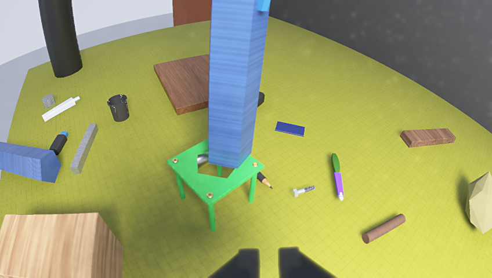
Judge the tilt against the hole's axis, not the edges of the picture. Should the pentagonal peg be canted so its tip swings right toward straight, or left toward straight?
Right
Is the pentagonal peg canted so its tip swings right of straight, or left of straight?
Left
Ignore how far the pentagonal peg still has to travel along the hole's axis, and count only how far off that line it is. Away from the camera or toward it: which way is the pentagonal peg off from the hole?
away
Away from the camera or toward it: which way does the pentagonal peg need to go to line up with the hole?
toward
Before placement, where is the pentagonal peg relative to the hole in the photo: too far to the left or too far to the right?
It's too far to the right.
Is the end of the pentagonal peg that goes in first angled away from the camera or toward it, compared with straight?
toward
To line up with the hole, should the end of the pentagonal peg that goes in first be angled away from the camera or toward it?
away
